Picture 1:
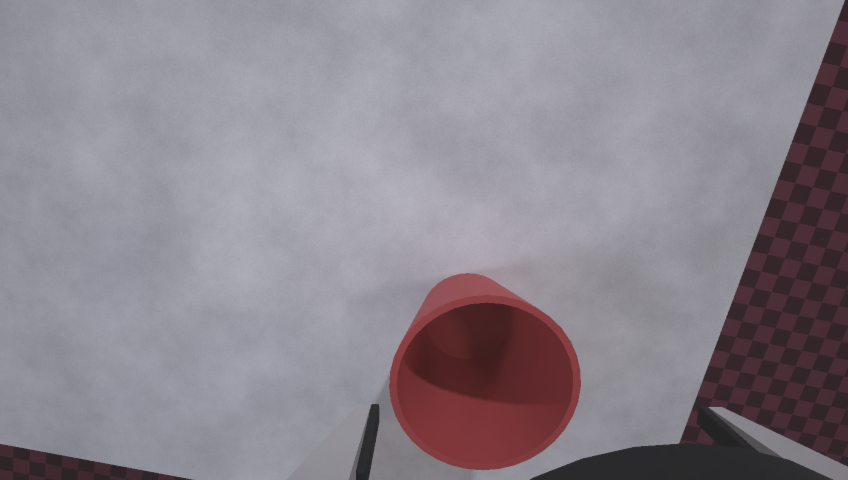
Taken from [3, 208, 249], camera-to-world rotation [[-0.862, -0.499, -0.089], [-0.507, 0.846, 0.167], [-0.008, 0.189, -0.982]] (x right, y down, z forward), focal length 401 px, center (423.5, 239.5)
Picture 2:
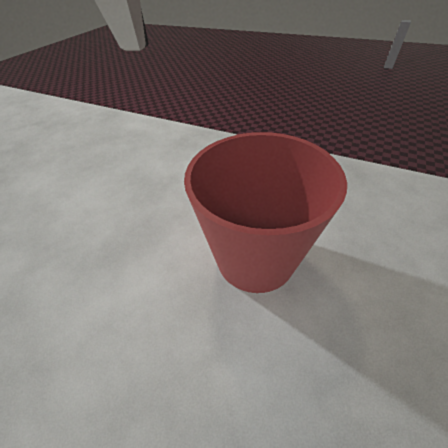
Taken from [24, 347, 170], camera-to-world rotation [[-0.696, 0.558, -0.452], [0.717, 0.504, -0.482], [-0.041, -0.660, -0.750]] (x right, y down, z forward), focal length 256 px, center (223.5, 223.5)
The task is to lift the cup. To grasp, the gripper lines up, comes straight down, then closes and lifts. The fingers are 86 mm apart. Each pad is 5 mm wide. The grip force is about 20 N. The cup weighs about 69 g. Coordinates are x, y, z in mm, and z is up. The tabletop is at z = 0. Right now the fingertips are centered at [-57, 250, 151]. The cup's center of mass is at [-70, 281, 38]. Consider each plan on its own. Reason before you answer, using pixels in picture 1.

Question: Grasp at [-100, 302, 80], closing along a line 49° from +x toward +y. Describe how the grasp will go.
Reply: Open fingertips: [428, 472] and [601, 422]
Their height above the table: 80 mm
Way in: clear.
The fingers overlap it by 2 mm from their tips.
They meet a corner or a slope.
That's too steep for friction to hold.
Answer: It slips out as the fingers close.

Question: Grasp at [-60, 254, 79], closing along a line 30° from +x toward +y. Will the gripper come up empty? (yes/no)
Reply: Open fingertips: [399, 325] and [591, 326]
Their height above the table: 79 mm
Way in: clear.
The fingers overlap it by 3 mm from their tips.
They meet a corner or a slope.
That's too steep for friction to hold.
Answer: yes
